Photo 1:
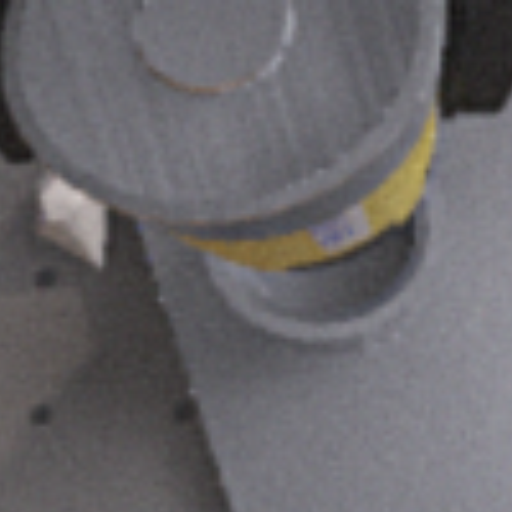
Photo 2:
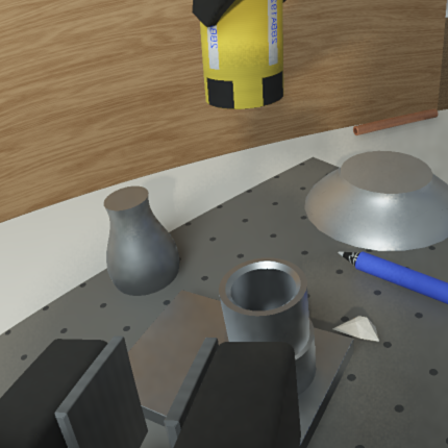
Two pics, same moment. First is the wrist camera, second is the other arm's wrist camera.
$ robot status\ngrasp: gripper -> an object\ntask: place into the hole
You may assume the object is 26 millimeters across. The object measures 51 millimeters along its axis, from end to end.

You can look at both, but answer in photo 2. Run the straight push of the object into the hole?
Yes. It's lined up and straight, so slide it straight in.
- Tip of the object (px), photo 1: [293, 148]
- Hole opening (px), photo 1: [324, 229]
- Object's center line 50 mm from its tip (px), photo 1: [215, 28]
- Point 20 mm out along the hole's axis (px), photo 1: [320, 216]
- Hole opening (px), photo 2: [262, 285]
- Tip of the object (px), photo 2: [244, 97]
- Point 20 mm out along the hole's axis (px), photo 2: [258, 246]
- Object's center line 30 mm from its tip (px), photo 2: [241, 9]
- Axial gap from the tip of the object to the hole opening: 81.4 mm
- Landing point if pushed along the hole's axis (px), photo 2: [264, 284]
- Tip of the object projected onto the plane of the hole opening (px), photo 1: [320, 228]
